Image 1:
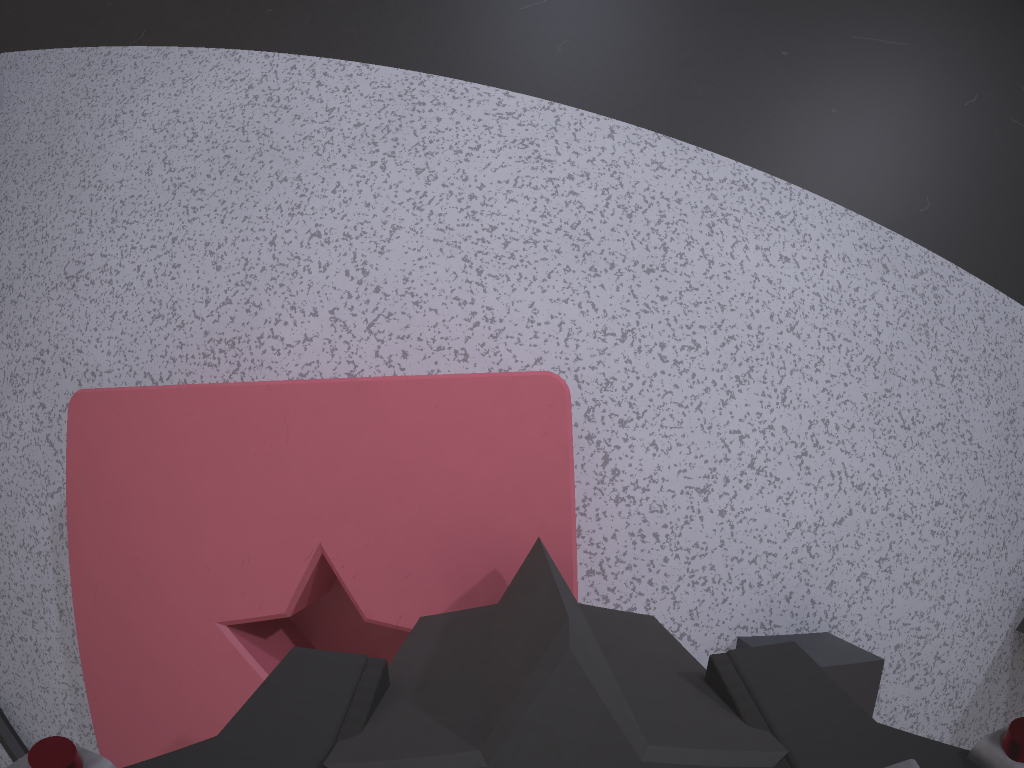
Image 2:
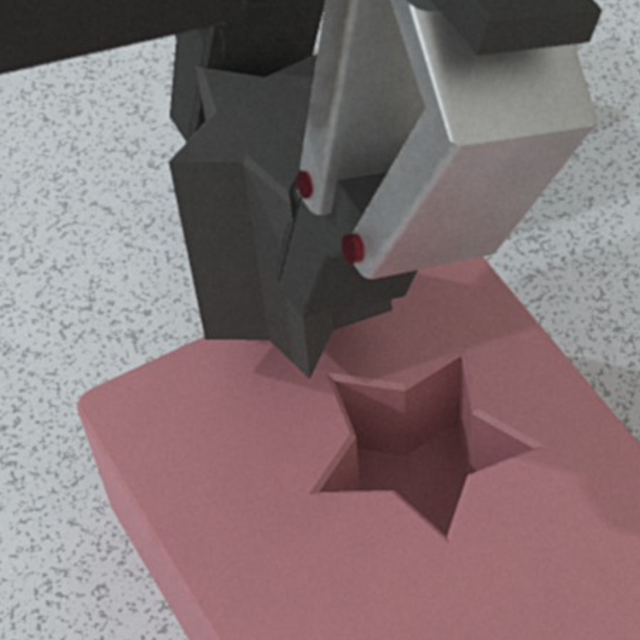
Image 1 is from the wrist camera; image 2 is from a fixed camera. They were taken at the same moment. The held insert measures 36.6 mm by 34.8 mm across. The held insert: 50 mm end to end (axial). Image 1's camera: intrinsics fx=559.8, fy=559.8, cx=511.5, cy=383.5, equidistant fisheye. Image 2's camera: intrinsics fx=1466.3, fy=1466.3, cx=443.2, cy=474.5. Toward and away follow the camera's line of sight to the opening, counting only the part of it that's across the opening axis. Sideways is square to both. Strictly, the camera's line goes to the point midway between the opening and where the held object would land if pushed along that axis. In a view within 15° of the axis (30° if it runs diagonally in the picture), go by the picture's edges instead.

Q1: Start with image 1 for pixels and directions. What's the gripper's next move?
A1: Turn the held insert 2° anticlockwise, as seen from its tail end. Shift the held insert 30.2 mm to the left and 21.1 mm further from the camera. Then slide it straight in.
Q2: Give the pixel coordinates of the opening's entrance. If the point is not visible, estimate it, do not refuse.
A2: x=329, y=671
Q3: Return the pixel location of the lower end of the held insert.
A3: x=537, y=652
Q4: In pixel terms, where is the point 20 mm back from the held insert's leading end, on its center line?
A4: x=543, y=702
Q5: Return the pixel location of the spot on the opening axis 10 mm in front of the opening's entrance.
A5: x=310, y=691
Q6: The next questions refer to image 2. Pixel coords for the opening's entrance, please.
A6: x=418, y=437
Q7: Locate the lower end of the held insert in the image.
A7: x=295, y=304
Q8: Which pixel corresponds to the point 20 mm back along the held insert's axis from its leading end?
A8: x=286, y=235
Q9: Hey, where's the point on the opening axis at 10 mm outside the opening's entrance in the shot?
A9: x=418, y=407
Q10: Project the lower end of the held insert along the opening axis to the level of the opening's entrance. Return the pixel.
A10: x=297, y=322
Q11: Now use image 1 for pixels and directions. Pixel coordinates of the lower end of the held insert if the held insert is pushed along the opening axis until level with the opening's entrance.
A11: x=535, y=642
